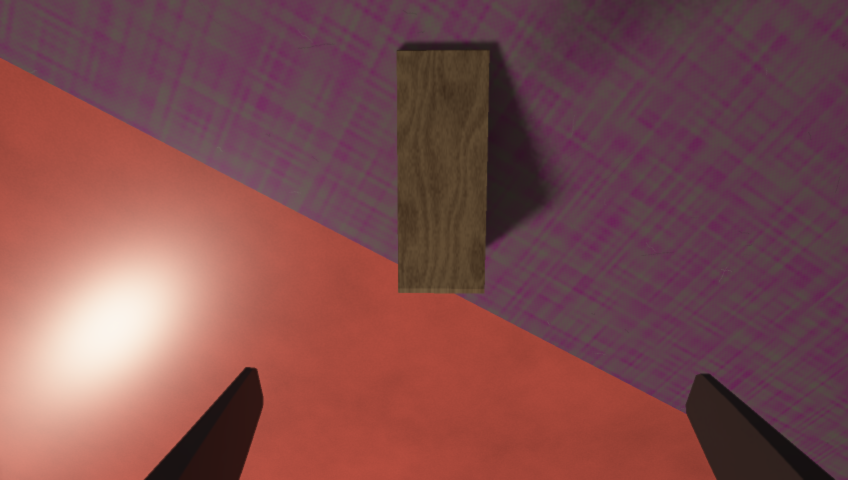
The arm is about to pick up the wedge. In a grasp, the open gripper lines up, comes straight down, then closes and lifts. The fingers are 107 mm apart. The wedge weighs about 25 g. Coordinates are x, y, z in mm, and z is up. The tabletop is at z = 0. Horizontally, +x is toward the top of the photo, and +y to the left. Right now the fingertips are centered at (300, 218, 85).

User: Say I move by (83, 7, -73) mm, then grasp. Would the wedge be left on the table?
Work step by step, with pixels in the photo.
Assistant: Open fingertips: (274, 10) and (623, 9)
Their height above the table: 12 mm
Way in: clear.
Between the pads: nothing. They close 32 mm to the side of it.
Answer: Yes.
